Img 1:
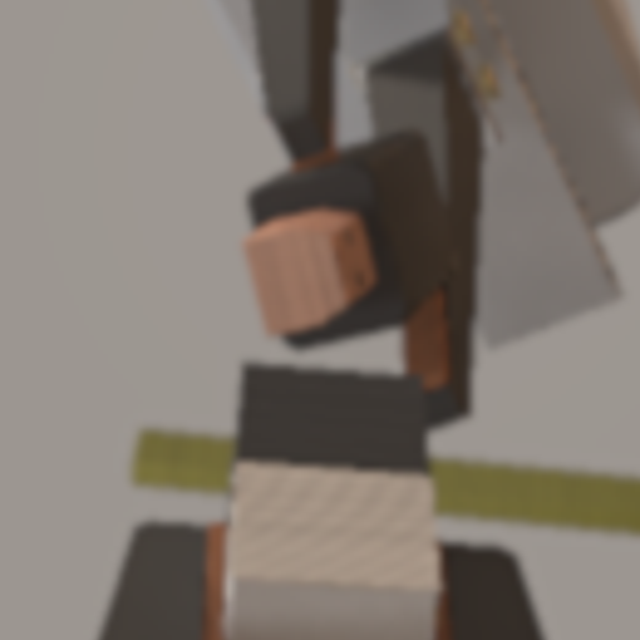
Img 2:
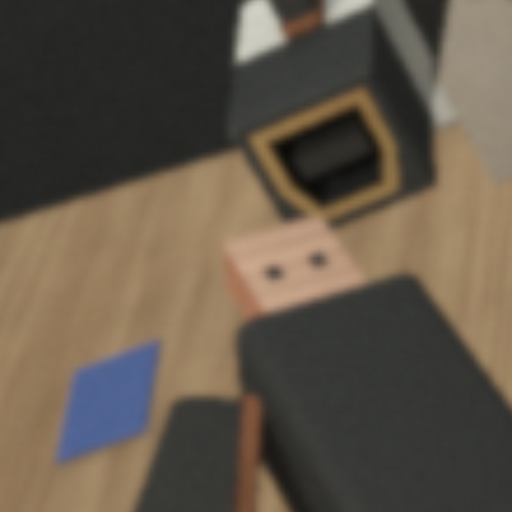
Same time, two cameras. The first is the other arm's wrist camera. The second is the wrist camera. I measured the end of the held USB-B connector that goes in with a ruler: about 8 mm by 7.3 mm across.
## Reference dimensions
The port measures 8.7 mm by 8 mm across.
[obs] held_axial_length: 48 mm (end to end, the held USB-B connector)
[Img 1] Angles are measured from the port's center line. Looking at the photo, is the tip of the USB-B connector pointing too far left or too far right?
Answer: It's pointing too far left.
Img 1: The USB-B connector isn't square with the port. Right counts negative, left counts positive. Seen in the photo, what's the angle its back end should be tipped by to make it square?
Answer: 11°
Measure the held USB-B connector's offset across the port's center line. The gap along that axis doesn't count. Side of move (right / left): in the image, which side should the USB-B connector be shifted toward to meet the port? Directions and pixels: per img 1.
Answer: Right
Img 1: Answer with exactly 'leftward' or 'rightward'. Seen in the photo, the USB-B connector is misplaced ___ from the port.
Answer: leftward
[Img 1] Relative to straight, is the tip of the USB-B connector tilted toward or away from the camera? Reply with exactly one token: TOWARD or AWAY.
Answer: TOWARD
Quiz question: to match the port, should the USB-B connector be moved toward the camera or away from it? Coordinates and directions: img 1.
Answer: Away from it
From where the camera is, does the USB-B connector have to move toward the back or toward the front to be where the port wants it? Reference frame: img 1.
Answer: back
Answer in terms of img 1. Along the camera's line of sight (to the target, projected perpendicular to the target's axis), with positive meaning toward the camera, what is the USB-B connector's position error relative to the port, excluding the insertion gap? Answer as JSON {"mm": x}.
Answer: {"mm": 3.8}
